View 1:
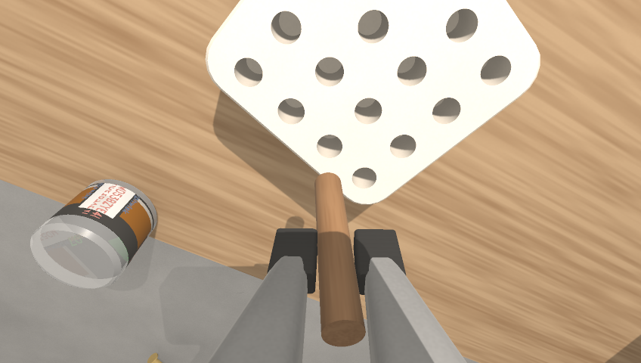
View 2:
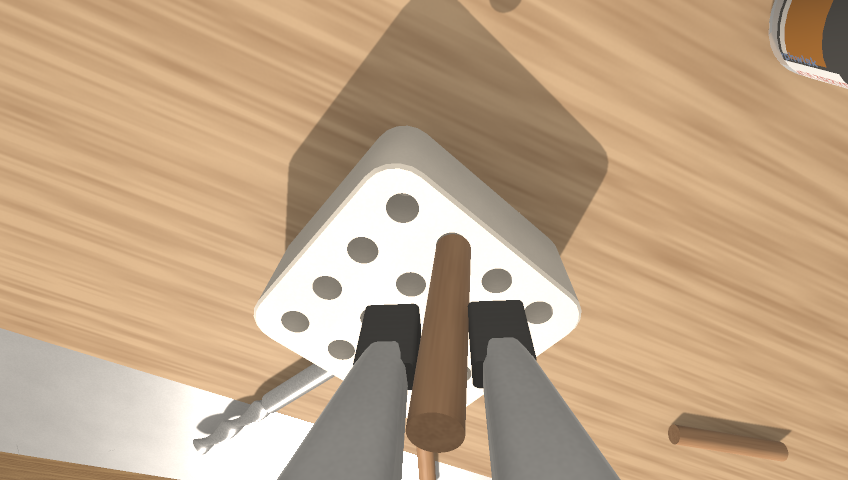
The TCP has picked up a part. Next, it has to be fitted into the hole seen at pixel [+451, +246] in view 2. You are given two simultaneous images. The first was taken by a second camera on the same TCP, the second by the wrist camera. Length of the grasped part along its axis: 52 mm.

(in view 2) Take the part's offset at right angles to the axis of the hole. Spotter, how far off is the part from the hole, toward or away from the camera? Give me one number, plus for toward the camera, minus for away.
+7 mm

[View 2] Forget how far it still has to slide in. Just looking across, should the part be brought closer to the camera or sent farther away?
farther away
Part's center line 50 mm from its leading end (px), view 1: (342, 326)
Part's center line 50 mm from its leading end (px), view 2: (436, 424)
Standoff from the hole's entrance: 13 mm

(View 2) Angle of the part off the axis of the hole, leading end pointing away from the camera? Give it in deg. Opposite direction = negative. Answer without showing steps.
+2

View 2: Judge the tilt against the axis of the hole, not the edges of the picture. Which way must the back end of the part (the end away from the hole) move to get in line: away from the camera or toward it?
Away from the camera
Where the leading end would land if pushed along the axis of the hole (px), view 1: (328, 164)
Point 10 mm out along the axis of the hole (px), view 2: (452, 266)

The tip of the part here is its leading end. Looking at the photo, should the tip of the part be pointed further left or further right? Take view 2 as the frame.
It should be pointed further left.

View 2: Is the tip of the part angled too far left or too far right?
Too far right
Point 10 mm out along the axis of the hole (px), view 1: (329, 160)
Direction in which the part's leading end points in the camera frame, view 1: [-0.04, -0.54, 0.84]
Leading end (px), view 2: (453, 249)
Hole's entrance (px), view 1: (329, 146)
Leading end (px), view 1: (327, 183)
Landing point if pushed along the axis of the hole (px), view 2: (452, 223)

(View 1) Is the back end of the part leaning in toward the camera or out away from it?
away

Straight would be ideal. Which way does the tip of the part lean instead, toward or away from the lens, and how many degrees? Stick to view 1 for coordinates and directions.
Toward the lens, 2°
